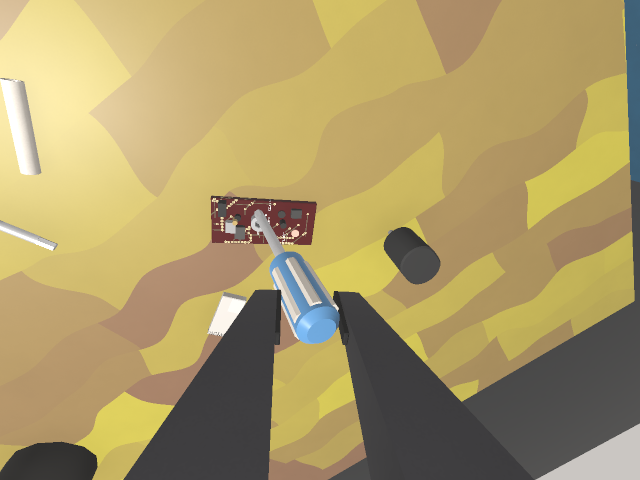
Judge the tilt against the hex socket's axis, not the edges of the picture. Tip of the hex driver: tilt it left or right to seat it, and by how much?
Right by 10°
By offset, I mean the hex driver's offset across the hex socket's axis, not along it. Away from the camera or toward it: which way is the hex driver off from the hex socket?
toward
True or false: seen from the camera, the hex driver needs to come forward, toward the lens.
False
